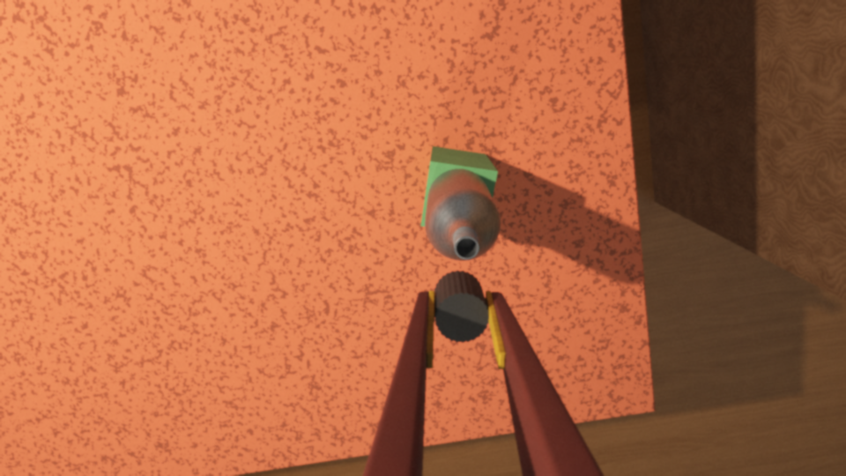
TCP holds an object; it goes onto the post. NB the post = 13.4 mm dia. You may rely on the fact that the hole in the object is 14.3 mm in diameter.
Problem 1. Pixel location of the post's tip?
(466, 248)

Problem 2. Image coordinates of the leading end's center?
(458, 292)

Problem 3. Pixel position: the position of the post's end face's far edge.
(468, 259)

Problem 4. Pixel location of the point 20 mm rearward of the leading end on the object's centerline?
(461, 317)

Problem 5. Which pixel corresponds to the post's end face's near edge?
(465, 236)

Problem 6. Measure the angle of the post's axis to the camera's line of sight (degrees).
19.7°

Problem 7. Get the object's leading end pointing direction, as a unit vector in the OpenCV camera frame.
[0.01, -0.27, 0.96]

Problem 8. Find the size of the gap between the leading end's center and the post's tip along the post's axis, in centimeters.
7.0 cm

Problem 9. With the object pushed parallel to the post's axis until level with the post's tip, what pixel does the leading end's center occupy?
(453, 236)

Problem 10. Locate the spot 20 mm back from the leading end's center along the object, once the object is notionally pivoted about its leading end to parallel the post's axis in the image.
(460, 318)

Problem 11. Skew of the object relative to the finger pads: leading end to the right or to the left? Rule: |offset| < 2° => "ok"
ok

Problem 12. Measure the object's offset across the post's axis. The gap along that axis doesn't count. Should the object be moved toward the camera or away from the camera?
away from the camera

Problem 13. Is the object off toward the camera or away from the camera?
toward the camera
